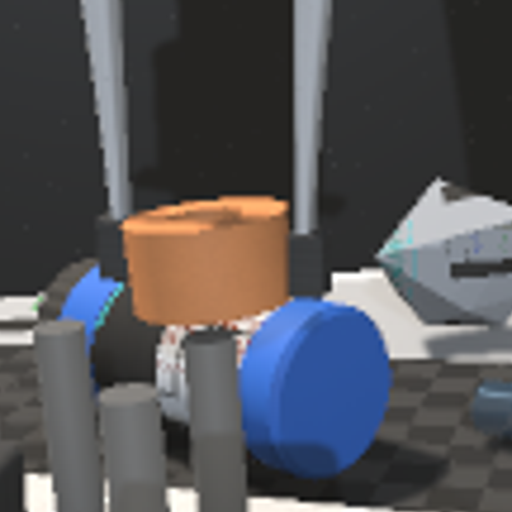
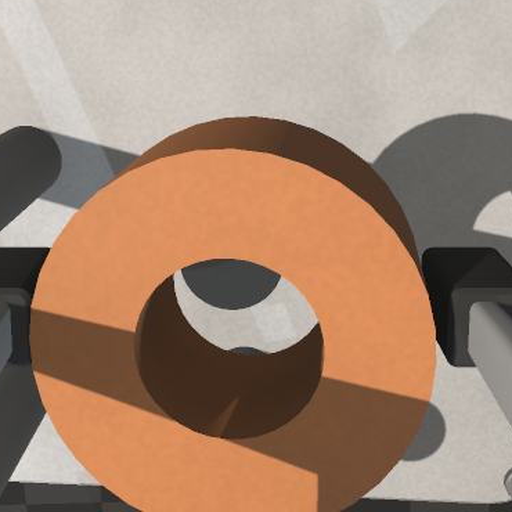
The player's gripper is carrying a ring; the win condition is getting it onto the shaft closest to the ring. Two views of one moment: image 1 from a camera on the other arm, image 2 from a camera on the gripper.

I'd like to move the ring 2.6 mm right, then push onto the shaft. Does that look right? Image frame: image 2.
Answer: No. That move goes the wrong way. Swing the ring's rear end 3° right, pivoting on its leading end. Shift the ring 2.6 mm left. Then slide it straight on.
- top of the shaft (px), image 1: (208, 335)
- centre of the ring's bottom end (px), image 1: (216, 303)
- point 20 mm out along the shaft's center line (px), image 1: (201, 250)
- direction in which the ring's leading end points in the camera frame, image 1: [0.09, 0.95, 0.30]
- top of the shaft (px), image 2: (231, 260)
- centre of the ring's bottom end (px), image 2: (250, 281)
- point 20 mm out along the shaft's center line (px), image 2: (219, 319)
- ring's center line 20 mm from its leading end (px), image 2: (228, 349)
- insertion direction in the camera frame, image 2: [0.05, -0.21, 0.98]
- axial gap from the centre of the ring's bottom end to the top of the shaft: 7.9 mm
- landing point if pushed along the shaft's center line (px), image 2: (253, 260)
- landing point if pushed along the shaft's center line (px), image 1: (219, 336)
